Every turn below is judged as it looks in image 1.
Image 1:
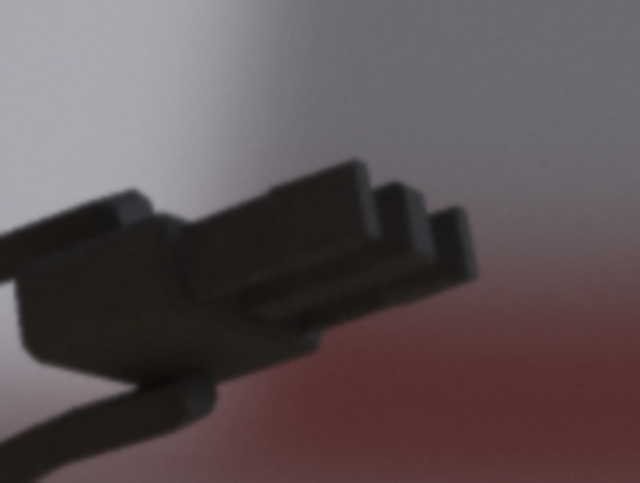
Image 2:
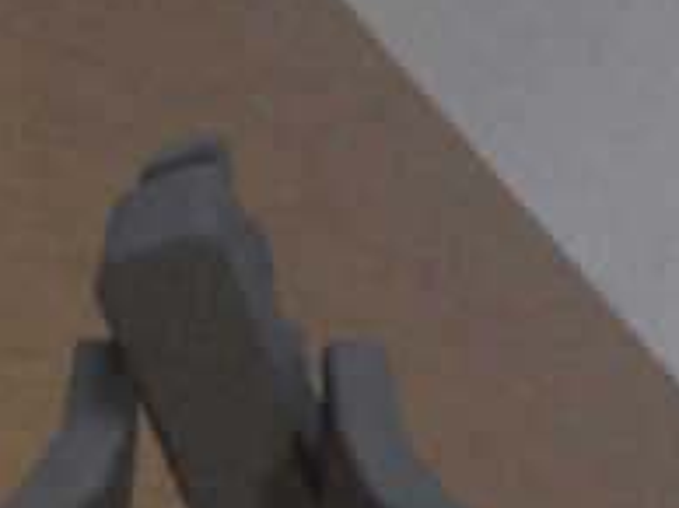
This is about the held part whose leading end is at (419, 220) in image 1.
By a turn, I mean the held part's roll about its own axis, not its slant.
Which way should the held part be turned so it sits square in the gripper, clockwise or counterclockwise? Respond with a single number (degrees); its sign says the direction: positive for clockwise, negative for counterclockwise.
-22.2

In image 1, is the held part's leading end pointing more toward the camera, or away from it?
Toward

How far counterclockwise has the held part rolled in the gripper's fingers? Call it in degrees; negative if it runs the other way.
-22.2
